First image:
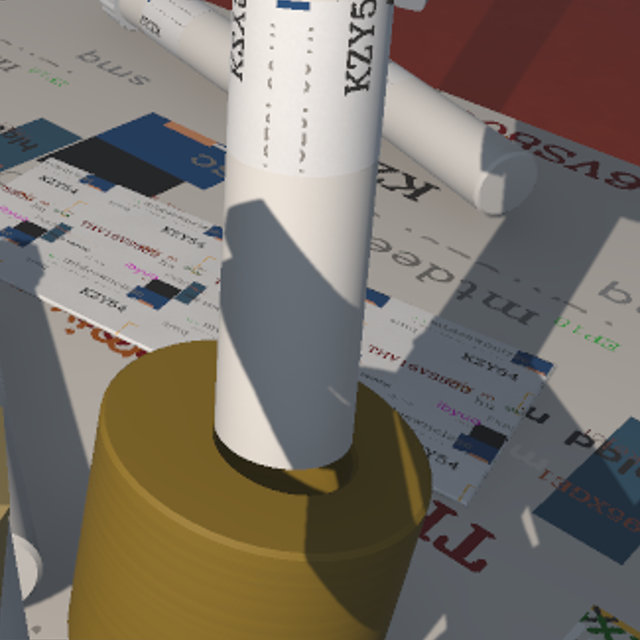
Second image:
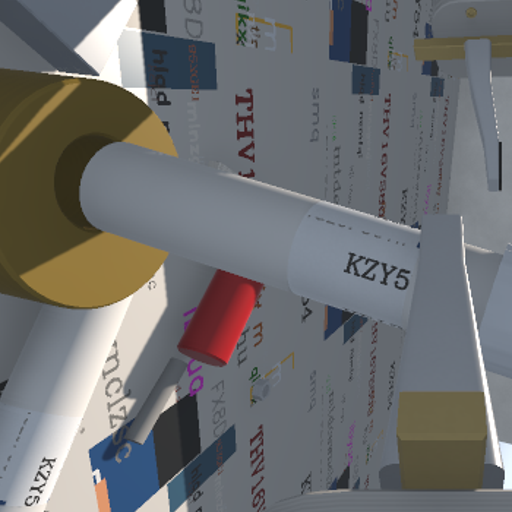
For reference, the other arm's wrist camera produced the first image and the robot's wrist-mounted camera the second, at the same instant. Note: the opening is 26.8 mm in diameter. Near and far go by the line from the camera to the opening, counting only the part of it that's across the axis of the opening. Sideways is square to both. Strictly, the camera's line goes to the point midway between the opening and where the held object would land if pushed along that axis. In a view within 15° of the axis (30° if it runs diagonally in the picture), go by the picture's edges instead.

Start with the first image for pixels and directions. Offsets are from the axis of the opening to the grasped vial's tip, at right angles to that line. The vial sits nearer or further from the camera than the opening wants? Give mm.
Nearer, 1.1 mm.
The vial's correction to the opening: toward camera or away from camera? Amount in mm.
Away from camera, 1.1 mm.
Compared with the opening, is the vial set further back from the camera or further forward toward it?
Further forward
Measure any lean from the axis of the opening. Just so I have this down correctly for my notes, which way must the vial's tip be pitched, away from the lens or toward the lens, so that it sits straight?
Away
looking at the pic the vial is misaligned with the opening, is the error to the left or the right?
to the left
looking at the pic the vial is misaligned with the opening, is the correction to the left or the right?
to the right
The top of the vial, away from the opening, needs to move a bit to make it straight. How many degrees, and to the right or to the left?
7.8° to the right
